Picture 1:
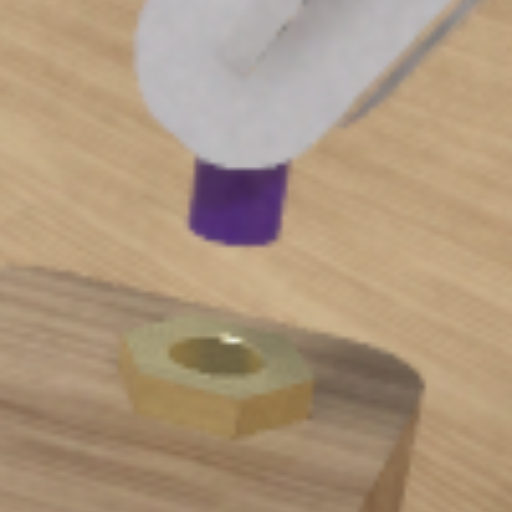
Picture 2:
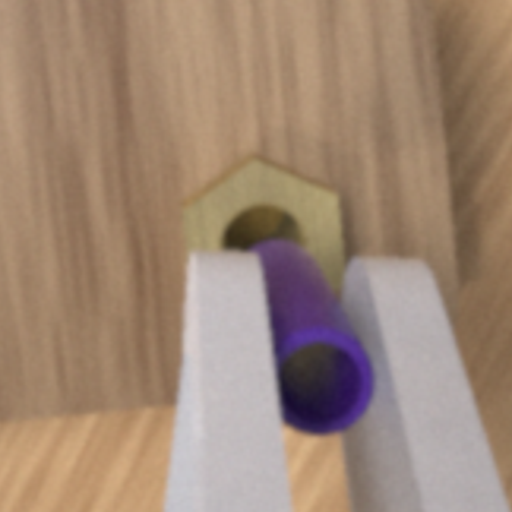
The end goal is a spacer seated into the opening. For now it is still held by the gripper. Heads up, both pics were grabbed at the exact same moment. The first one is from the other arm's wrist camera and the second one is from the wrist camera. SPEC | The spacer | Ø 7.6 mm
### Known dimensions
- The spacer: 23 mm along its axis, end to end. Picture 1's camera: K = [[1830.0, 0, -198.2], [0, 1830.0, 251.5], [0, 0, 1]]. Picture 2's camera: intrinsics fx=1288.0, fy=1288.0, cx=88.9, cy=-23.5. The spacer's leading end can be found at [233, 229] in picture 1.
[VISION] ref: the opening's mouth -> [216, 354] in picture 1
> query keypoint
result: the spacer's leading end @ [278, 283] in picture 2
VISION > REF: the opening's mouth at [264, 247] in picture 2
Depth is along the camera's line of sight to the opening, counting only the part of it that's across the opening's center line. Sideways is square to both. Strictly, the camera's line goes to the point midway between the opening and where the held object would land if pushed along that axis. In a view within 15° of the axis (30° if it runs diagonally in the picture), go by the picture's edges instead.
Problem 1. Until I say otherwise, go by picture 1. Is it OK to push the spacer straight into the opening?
Yes. It's lined up and straight, so push it straight in.
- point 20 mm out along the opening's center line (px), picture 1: [247, 132]
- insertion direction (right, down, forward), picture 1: [-0.04, 0.93, 0.38]
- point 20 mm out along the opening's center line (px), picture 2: [293, 314]
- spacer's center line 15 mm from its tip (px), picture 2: [302, 342]
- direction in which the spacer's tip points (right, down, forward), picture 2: [0.02, -0.06, 1.00]
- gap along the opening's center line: 12 mm
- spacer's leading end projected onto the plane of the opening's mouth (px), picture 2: [263, 247]
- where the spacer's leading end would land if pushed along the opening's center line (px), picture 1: [215, 355]
